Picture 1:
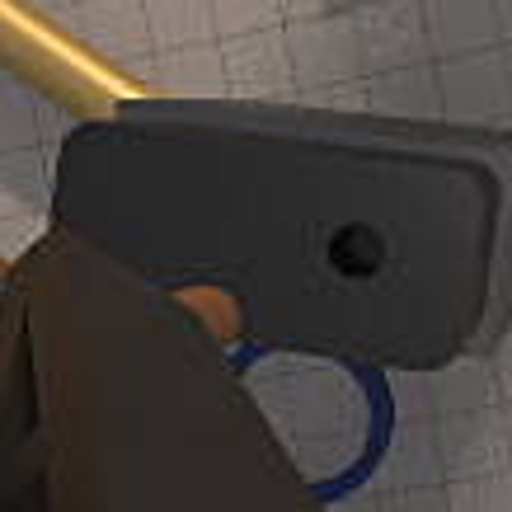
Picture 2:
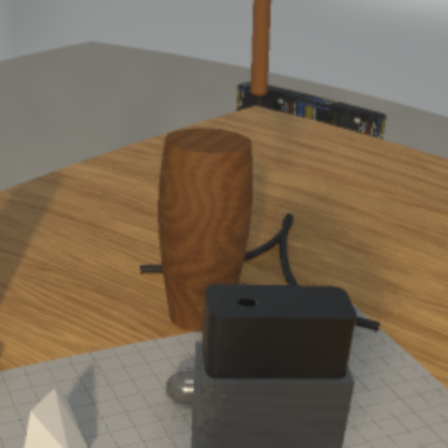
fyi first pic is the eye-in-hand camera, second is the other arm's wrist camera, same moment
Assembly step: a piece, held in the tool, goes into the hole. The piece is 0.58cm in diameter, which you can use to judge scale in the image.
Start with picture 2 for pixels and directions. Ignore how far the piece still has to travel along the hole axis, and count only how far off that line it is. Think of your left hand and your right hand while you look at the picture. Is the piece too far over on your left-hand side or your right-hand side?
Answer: It's too far over on the left-hand side.

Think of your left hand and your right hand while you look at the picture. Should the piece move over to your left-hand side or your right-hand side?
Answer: It should move over to the right-hand side.

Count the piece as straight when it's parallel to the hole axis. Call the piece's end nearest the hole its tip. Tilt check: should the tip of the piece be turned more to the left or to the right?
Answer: left

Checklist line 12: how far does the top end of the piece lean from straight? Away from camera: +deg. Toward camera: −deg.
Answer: -3°

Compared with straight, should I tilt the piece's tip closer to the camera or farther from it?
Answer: Closer to the camera.

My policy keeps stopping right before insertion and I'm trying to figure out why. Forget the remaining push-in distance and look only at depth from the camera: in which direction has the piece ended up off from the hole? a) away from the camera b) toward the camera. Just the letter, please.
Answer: b
